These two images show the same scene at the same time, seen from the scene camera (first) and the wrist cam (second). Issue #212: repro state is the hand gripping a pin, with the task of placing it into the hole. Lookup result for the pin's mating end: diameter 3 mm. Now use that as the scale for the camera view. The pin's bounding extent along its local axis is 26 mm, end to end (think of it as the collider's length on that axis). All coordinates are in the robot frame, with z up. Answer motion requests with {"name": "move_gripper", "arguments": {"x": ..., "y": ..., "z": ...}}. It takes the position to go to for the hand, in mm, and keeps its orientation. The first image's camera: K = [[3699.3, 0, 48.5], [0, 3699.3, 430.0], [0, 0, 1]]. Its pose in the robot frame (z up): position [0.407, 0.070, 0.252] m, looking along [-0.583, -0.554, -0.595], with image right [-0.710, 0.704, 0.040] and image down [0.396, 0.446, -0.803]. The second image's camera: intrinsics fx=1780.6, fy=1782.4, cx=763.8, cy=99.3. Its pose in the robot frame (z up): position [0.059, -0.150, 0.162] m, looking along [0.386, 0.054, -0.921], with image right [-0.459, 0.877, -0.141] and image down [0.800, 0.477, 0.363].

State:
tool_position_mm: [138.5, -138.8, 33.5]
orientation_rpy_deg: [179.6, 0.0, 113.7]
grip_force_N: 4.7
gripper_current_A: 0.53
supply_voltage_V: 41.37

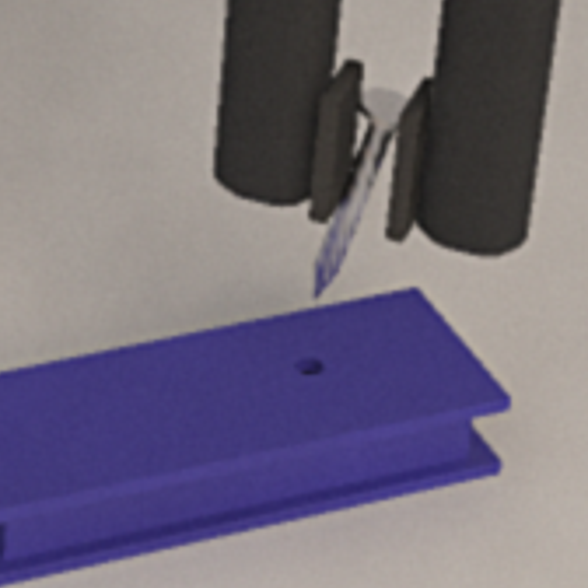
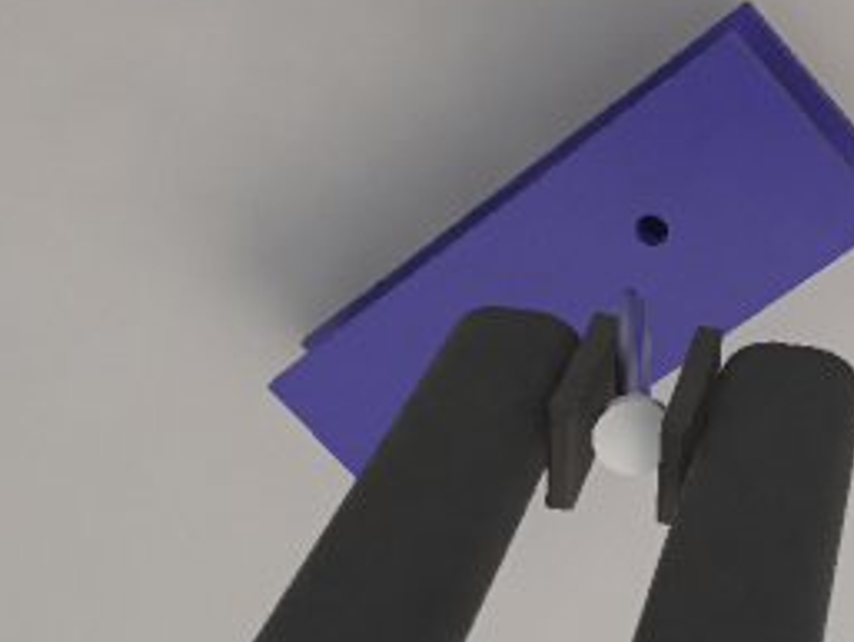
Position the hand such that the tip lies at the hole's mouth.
{"name": "move_gripper", "arguments": {"x": 137.5, "y": -139.3, "z": 23.4}}
